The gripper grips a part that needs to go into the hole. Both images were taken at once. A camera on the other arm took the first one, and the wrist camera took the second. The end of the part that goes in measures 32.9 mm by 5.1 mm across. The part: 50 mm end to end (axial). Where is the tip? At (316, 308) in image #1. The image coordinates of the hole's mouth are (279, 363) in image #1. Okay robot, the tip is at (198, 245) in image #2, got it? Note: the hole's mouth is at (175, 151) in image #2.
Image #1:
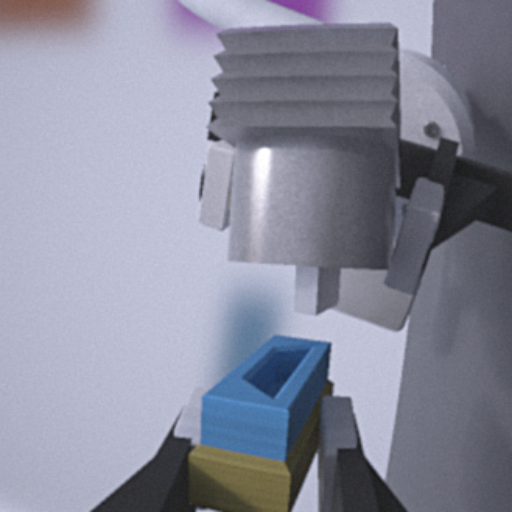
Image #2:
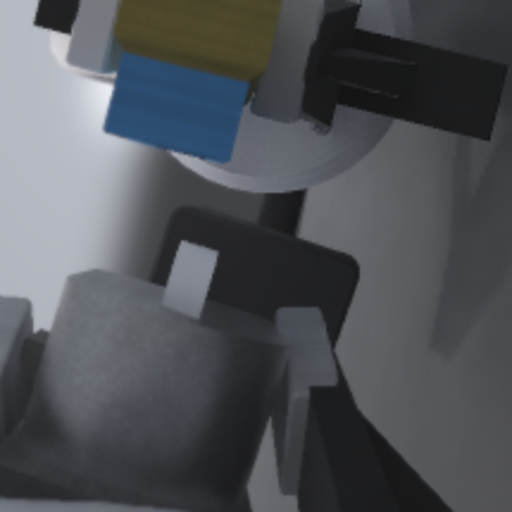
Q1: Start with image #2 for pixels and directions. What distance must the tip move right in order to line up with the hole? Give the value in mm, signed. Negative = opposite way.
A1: -7
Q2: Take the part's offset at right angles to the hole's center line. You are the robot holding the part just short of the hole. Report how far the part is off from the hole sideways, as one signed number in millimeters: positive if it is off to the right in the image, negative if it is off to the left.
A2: +7 mm
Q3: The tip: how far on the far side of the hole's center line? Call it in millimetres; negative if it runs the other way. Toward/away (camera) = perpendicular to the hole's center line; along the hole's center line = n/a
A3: -2
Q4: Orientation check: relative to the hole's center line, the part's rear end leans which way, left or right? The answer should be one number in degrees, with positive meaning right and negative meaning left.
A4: -2.9
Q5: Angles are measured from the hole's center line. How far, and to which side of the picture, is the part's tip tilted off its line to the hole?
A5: 2.9° to the right
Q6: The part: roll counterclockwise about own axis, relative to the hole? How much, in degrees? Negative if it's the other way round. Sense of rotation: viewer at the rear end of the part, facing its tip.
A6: 0.0
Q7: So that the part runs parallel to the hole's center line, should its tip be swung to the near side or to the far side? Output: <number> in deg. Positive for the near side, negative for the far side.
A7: 5.8
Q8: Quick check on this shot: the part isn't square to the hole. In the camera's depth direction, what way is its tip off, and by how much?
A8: Away from the camera, 5.8°
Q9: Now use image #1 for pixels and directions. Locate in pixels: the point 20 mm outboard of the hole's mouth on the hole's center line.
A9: (286, 271)
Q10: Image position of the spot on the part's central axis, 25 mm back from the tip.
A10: (323, 190)
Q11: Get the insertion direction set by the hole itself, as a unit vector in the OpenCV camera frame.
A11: [-0.08, 1.00, 0.00]
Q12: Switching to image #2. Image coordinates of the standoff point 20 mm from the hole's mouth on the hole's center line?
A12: (143, 281)
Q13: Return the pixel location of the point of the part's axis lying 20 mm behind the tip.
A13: (159, 374)
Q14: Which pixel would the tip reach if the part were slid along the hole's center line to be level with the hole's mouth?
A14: (219, 162)
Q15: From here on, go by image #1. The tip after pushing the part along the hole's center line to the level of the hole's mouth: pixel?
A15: (311, 365)
